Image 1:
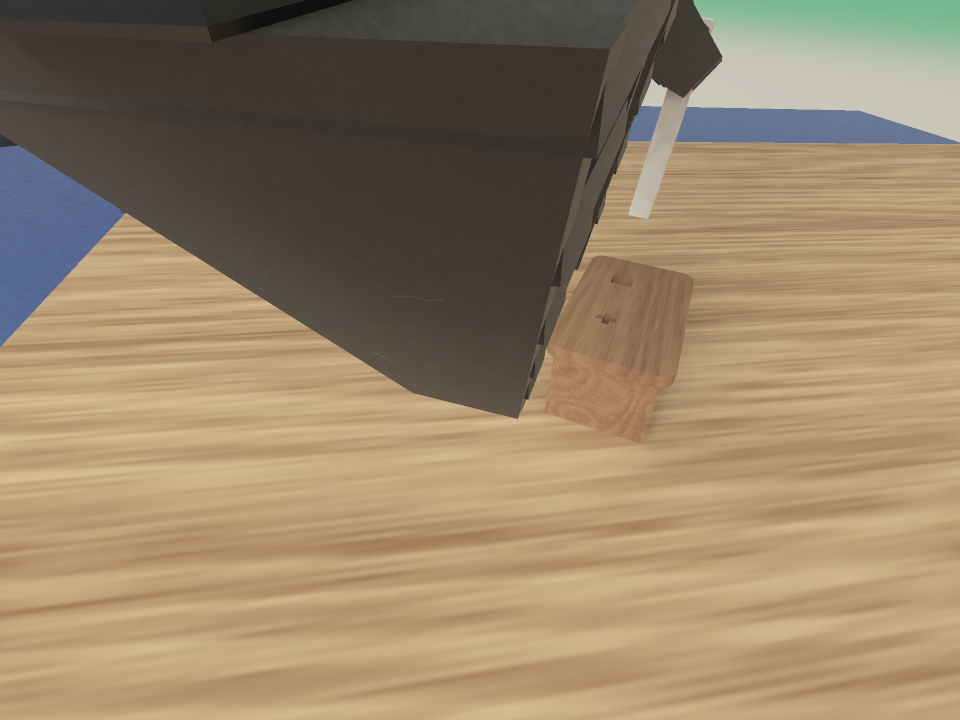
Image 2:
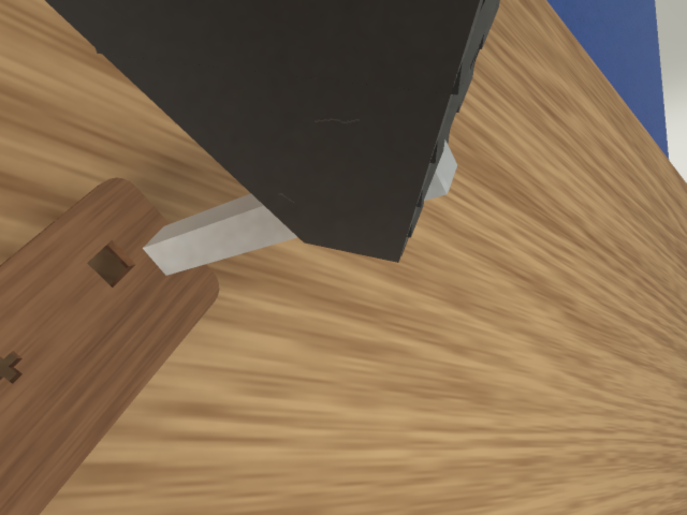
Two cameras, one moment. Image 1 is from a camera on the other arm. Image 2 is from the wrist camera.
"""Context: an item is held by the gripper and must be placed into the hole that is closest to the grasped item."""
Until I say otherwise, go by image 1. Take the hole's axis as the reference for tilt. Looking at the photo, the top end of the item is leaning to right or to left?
right
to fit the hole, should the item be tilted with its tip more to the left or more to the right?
right
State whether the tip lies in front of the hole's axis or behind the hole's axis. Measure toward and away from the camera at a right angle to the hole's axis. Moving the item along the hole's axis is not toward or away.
In front
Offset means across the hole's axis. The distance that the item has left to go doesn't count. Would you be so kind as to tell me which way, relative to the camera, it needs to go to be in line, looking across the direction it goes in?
Away from the camera
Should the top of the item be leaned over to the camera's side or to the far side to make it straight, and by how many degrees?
To the camera's side, 10 degrees.
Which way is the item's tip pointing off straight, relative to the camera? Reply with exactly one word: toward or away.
toward
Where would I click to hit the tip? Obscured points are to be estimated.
[638, 216]
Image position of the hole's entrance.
[622, 280]
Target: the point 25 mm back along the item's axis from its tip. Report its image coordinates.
[661, 145]
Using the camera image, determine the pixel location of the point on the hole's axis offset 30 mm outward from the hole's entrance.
[640, 208]
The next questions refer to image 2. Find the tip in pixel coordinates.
[163, 251]
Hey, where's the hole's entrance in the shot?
[112, 263]
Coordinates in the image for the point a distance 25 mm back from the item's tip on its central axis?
[249, 222]
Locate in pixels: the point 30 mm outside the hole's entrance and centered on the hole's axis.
[171, 246]
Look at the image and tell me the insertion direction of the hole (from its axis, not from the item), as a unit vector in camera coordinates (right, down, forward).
[-0.70, 0.13, 0.70]
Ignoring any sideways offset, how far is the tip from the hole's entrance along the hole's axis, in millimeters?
27.2 mm
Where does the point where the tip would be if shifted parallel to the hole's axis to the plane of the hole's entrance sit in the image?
[111, 266]
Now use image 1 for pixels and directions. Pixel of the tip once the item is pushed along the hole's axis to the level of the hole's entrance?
[622, 280]
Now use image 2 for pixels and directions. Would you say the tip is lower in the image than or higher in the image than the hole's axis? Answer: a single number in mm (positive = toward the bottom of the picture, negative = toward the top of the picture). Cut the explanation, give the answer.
0.5
